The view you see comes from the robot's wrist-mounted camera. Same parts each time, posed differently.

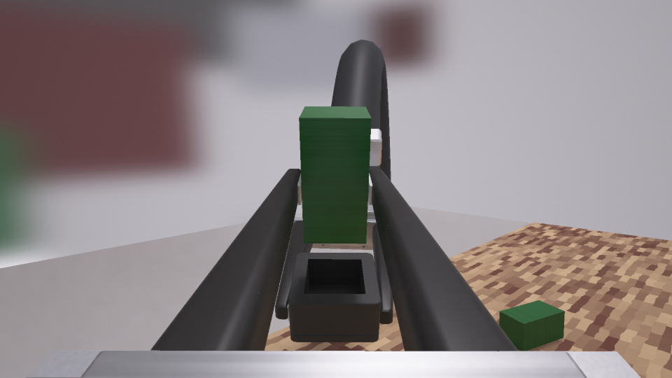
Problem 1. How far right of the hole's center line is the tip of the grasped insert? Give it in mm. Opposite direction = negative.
0.0
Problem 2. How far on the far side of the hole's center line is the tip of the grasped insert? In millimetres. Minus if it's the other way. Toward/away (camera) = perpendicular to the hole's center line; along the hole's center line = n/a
0.0
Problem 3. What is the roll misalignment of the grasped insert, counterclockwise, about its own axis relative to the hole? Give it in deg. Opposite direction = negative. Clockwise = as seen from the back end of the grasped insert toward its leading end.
0
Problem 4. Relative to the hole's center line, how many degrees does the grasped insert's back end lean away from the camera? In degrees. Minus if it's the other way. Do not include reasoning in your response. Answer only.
0

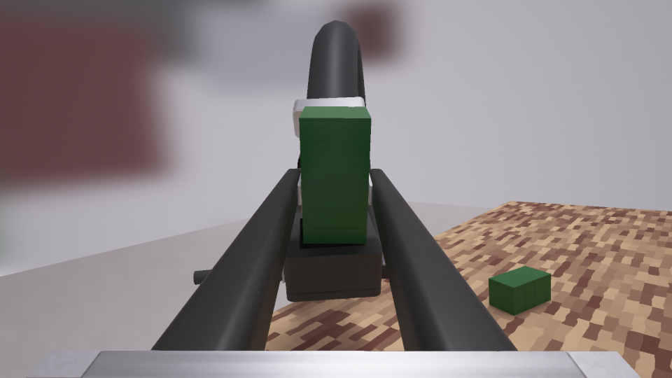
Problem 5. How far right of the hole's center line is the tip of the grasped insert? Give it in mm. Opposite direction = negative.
+2.2
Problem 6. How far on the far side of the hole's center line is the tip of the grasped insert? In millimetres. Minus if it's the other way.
+1.2
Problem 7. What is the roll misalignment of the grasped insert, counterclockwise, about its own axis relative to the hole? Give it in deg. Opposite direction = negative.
-5
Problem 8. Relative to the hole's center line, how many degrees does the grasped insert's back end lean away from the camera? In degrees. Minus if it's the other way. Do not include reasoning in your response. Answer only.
0

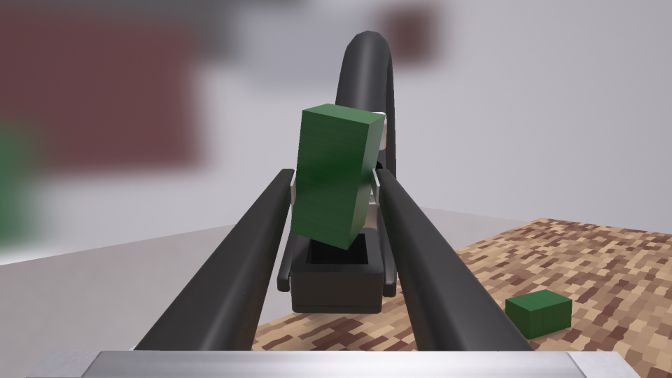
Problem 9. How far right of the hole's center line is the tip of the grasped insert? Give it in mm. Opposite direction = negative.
-4.1
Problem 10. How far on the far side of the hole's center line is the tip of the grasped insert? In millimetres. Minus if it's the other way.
-3.1
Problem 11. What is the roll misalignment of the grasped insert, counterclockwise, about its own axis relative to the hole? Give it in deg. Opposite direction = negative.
-20
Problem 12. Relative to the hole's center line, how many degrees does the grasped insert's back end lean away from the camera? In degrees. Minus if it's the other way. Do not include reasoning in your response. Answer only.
0

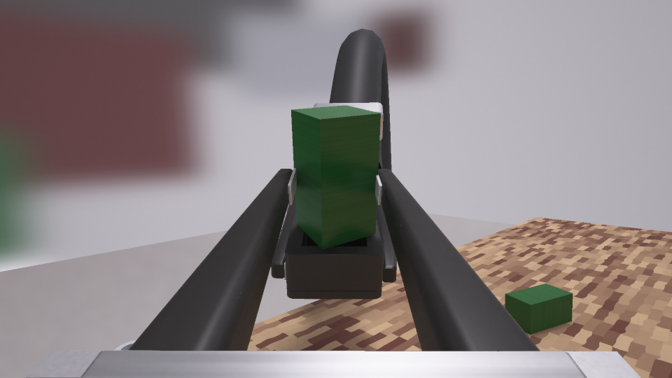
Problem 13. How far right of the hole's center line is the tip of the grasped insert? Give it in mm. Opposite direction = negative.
+0.2
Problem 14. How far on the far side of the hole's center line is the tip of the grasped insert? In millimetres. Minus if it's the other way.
+0.3
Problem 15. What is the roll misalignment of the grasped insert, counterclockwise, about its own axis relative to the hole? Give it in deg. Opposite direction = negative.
+29
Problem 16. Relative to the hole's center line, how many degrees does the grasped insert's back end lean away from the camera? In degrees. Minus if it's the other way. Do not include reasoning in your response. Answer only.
0

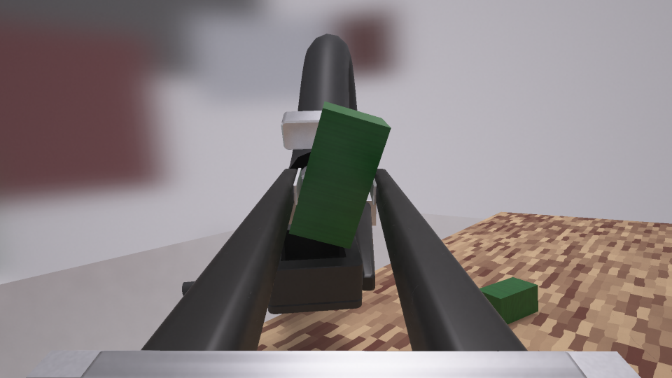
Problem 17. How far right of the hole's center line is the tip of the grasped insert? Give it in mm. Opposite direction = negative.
+4.1
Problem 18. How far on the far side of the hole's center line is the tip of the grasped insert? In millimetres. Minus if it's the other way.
+0.3
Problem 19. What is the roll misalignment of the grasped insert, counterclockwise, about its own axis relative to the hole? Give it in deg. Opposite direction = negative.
-5
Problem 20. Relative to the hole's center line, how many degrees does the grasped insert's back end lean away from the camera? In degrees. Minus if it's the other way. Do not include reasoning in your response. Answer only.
+1

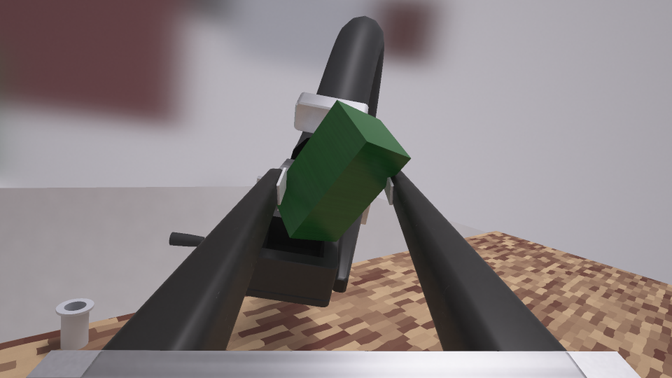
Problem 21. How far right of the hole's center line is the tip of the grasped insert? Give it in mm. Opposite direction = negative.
+2.7
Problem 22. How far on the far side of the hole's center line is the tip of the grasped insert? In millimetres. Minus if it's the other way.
+2.2
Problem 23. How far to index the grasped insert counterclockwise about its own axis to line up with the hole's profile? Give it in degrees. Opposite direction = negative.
-32
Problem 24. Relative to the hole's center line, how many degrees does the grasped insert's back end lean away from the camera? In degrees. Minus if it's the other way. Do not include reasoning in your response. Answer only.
-7

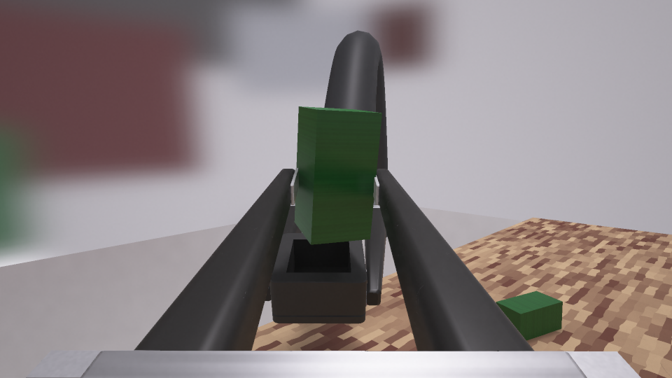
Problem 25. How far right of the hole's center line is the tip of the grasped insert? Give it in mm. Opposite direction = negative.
+5.2
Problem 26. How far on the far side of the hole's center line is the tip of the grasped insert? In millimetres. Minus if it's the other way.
-0.6
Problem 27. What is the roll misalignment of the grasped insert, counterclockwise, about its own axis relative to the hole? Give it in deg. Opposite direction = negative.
+20
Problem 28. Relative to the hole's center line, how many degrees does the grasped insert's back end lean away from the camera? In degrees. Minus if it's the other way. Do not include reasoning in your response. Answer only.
+7

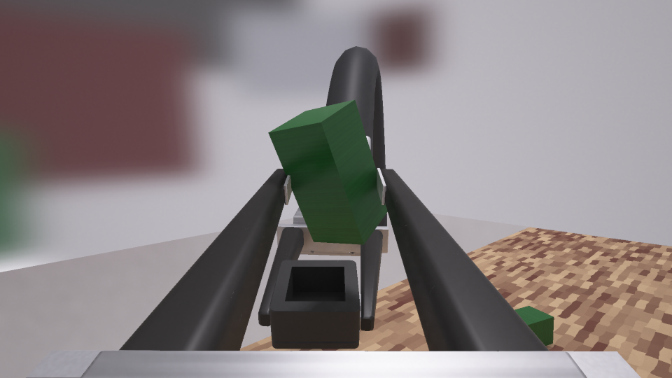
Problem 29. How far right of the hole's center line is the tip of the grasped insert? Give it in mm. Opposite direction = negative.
+17.5
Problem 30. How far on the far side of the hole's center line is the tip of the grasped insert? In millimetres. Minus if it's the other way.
-1.1
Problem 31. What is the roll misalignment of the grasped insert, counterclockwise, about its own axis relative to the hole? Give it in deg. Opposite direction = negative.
-32
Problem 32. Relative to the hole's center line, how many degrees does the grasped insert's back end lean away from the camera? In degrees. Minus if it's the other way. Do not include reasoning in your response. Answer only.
-1
